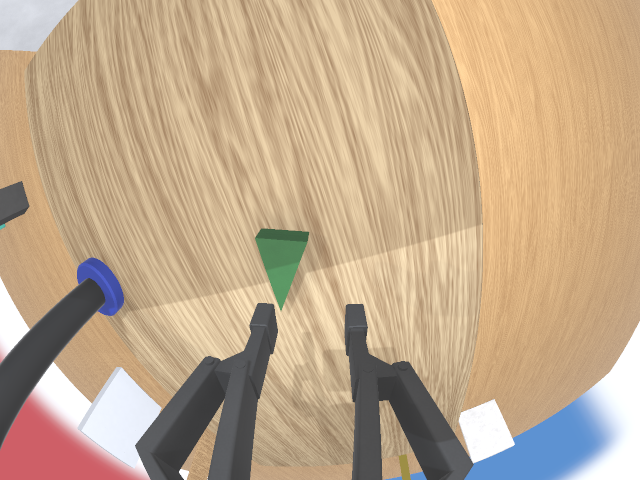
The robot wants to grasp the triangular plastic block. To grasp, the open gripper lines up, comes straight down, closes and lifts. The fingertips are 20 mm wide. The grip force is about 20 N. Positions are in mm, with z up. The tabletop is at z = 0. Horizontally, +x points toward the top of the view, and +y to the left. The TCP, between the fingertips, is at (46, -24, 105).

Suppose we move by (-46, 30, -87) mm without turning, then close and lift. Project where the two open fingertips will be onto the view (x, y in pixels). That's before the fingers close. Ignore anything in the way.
(265, 294) and (305, 295)

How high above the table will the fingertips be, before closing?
18 mm

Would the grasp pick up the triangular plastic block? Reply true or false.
true
